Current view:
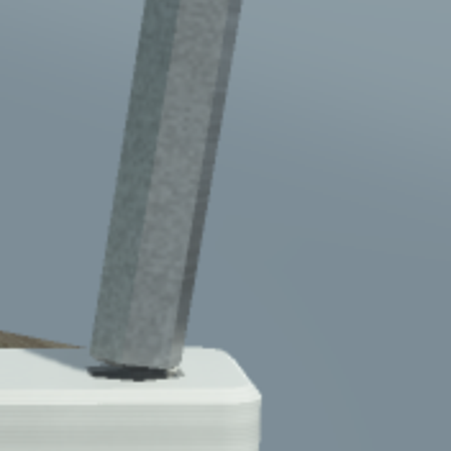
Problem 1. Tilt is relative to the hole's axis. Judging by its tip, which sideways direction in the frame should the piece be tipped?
Right
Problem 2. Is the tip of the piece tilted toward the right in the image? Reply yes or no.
no
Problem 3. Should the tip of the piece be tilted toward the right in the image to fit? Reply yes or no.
yes
